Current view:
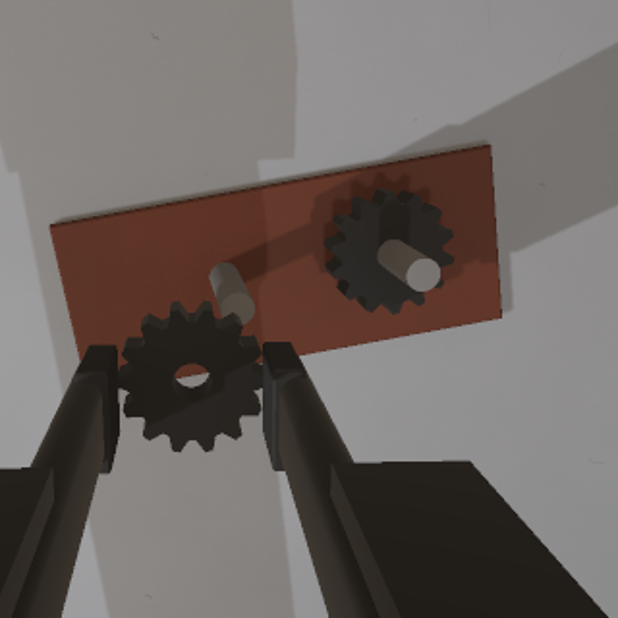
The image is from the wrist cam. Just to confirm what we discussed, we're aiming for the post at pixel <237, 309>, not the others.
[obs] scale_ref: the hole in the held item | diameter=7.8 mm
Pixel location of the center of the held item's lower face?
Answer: (191, 369)
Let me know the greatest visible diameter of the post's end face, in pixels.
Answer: 34 px
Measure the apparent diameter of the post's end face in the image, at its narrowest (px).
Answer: 32 px
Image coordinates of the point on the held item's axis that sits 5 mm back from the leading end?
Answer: (191, 377)
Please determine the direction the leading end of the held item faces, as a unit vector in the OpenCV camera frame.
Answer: [-0.01, -0.18, 0.98]
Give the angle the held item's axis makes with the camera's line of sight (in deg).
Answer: 19°
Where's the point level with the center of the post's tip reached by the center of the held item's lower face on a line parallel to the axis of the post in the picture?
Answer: (190, 361)
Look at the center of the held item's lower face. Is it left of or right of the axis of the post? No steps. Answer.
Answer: Left
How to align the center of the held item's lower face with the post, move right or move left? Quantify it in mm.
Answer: Right, 13.0 mm
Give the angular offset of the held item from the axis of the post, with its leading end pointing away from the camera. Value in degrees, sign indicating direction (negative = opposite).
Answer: 4
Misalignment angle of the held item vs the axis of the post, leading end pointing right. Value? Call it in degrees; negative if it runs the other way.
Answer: 2
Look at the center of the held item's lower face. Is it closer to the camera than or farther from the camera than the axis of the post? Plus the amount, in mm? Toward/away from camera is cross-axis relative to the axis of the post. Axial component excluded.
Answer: Farther, 8.7 mm
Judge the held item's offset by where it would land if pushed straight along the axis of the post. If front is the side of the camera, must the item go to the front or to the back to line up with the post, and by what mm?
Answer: To the front, 8.7 mm.
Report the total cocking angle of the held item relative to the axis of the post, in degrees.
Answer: 5°
